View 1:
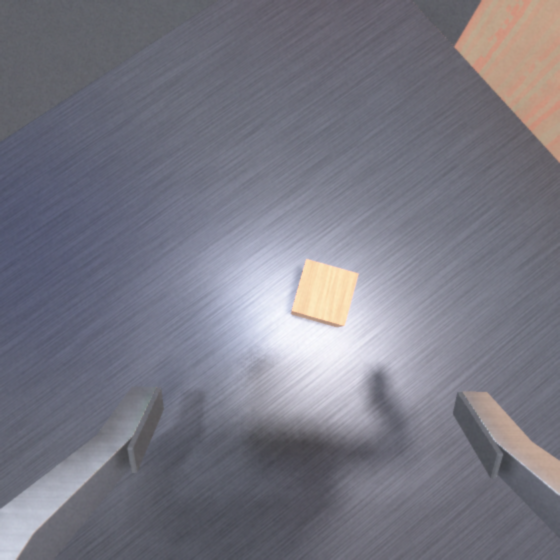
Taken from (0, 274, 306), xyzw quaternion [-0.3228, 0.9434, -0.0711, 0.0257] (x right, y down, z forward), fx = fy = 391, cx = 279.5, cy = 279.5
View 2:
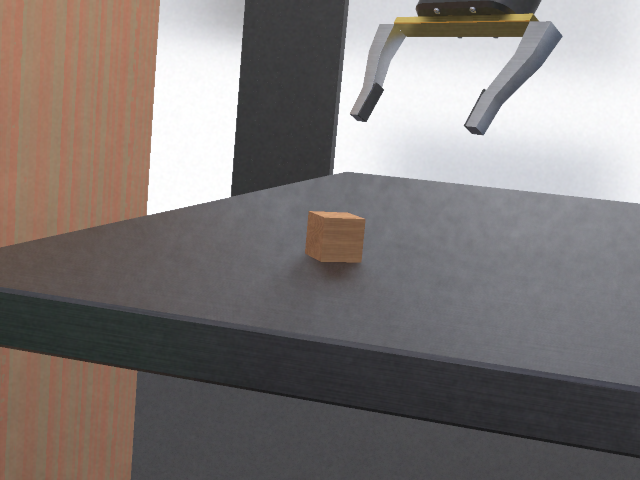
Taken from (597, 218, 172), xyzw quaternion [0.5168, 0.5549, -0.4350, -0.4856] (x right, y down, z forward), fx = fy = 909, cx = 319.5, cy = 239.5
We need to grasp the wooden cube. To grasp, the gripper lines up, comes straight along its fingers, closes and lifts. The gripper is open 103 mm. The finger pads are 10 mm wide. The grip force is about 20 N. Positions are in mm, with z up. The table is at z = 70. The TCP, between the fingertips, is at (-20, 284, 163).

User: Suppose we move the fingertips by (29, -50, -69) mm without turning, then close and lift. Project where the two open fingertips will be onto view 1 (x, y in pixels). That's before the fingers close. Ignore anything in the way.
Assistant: (219, 272) and (407, 274)

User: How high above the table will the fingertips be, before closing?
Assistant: 24 mm

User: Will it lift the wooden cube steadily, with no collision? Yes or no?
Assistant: Yes

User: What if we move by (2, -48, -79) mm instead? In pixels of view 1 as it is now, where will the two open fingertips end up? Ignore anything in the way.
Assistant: (256, 306) and (437, 308)

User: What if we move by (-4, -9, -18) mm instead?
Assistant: (198, 380) and (455, 384)

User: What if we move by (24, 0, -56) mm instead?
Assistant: (160, 351) and (365, 354)

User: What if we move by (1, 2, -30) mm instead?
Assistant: (178, 391) and (418, 394)

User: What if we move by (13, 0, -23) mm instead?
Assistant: (156, 370) and (404, 374)

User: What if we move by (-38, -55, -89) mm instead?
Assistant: (318, 340) and (494, 343)

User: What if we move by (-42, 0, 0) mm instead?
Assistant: (256, 474) and (556, 479)

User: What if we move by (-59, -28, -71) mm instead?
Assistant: (322, 406) and (518, 409)
